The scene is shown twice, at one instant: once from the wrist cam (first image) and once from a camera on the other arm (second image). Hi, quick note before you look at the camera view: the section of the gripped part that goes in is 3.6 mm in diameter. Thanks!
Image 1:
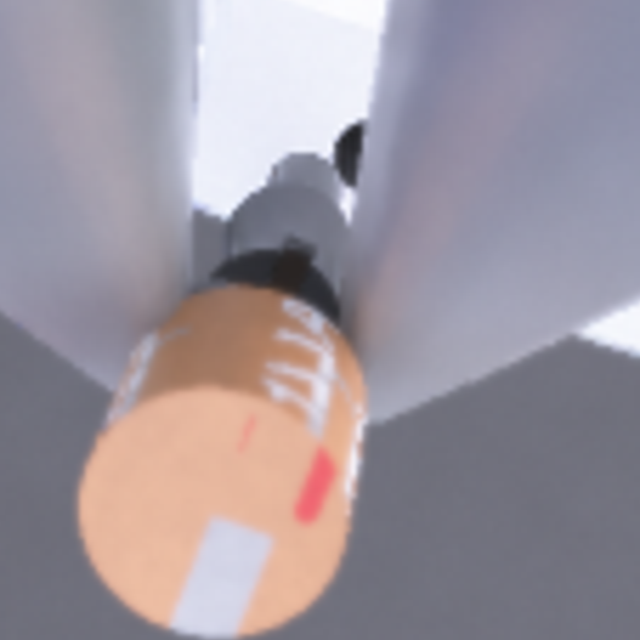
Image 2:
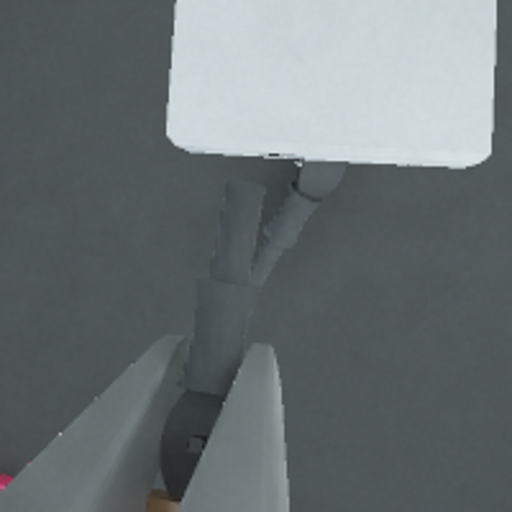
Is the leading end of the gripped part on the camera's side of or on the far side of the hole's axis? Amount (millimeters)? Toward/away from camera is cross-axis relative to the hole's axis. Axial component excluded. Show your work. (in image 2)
Image 2: leading end at [245, 184], hole at [281, 155]
Image 1: leading end at [304, 187], hole at [377, 157]
Let g be the gap along the axis, d the offset away from image 2's camera, and s the offset to the right in image 2
s ≈ -3.0 mm
In image 2 it looks 2.8 mm out along the axis: 1.0 g + 0.04 d = 2.8
In image 1 it looks 1.4 mm out along the axis: 0.42 g + 0.83 d + 0.37 s = 1.4
Solving: g = 2.7 mm, d = 1.6 mm
Final answer: 1.6 mm to the far side
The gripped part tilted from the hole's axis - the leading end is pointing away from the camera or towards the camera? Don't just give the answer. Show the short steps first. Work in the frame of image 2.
If it were straight, the gripped part would be seen about 89° from end-on
It's seen about 81° from end-on
Its back end leans 89 - 81 = 8° towards the camera, so its leading end points away from the camera
Final answer: away
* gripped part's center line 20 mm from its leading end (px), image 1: [266, 325]
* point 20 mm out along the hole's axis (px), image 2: [269, 379]
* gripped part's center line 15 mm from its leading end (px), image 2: [216, 348]
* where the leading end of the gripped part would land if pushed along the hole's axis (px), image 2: [247, 154]
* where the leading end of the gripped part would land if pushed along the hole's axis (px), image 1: [306, 162]
